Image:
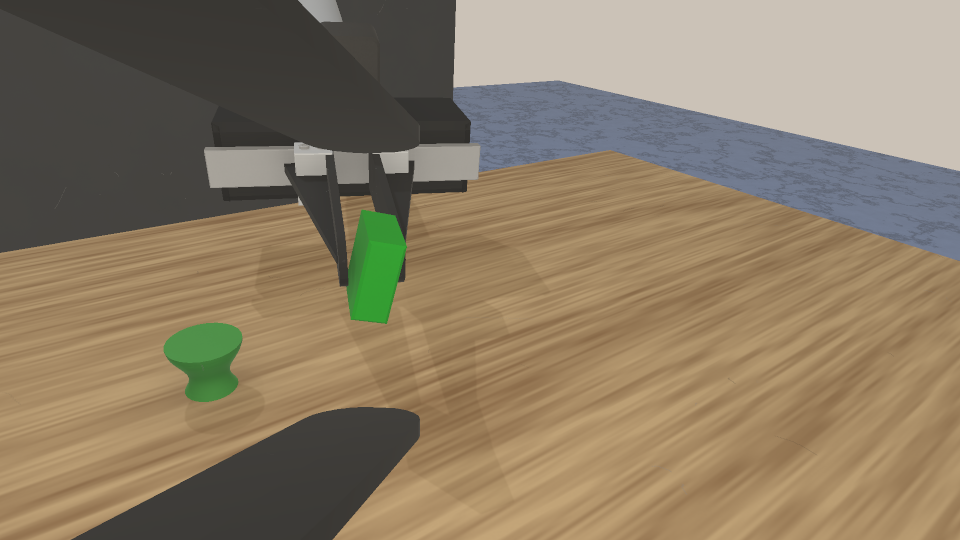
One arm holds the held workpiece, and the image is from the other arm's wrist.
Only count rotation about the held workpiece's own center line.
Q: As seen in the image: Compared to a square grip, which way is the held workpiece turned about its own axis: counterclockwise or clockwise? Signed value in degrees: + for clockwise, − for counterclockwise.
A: 13.8

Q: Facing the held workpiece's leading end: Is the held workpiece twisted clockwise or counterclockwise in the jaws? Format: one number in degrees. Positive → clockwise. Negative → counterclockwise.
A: 13.8

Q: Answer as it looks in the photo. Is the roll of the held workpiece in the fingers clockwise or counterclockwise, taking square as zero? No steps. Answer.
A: clockwise

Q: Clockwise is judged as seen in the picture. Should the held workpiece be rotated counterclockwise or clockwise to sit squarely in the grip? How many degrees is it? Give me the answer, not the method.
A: 13.8° counterclockwise
